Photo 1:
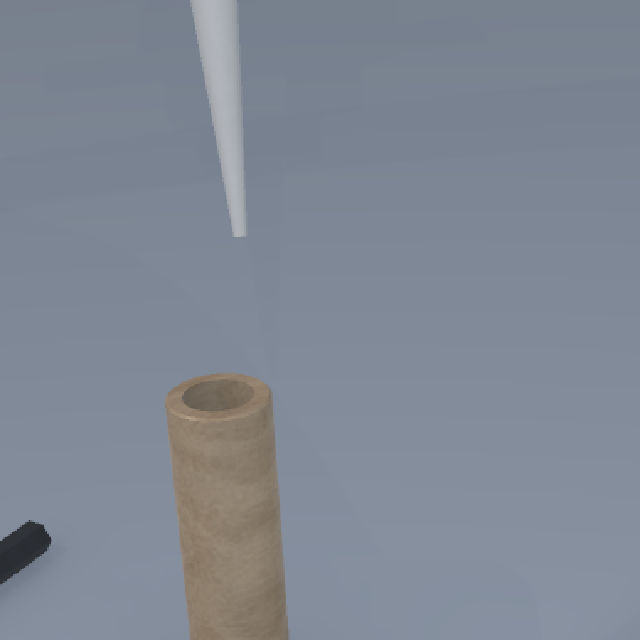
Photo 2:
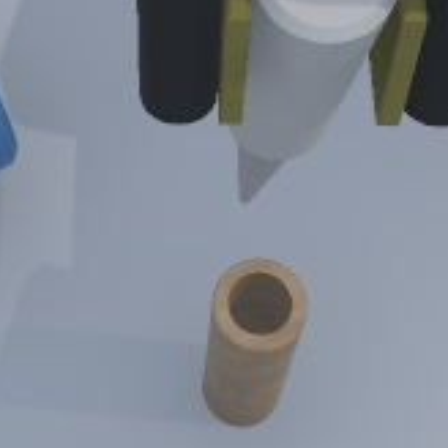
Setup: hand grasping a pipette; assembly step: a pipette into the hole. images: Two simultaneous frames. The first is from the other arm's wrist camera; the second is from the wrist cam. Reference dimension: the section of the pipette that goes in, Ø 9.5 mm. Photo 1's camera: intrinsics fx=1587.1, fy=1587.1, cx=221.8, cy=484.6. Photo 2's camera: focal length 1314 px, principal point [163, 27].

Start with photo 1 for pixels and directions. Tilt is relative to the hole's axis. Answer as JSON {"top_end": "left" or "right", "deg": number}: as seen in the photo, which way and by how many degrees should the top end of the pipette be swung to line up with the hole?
{"top_end": "right", "deg": 2}

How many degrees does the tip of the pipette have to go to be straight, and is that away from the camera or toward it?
11°, away from the camera

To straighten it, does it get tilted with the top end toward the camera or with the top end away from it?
Top toward

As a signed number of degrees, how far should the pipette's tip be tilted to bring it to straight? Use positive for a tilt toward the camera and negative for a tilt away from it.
-11°

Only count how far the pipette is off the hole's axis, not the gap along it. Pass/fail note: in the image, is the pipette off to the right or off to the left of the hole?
Off to the right

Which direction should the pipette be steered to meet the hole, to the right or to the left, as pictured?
It should be steered to the left.

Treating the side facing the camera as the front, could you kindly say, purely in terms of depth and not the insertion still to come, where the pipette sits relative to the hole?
In front of it
